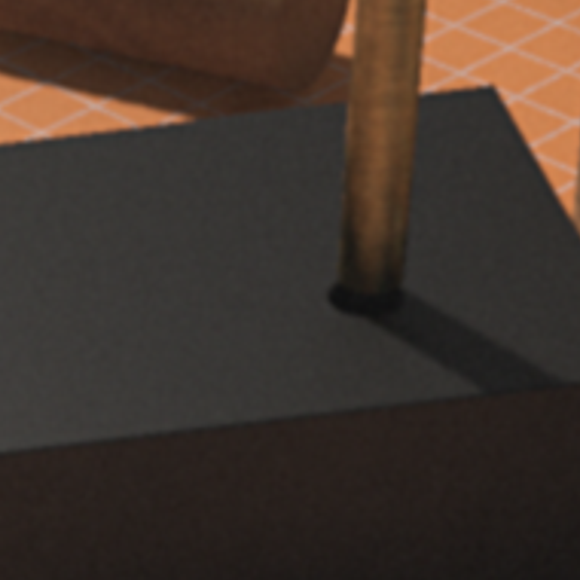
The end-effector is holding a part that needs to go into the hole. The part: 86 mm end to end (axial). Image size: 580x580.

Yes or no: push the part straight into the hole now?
Yes. It's lined up and straight, so slide it straight in.
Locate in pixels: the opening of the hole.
[367, 295]
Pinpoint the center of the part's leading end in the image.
[370, 282]
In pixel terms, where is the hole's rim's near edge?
[366, 316]
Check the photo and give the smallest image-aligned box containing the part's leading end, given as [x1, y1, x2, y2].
[343, 269, 396, 296]
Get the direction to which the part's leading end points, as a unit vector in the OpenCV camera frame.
[0.05, 0.78, 0.63]
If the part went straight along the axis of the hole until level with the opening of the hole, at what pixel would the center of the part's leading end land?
[369, 294]
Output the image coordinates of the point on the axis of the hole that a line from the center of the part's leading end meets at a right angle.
[367, 284]
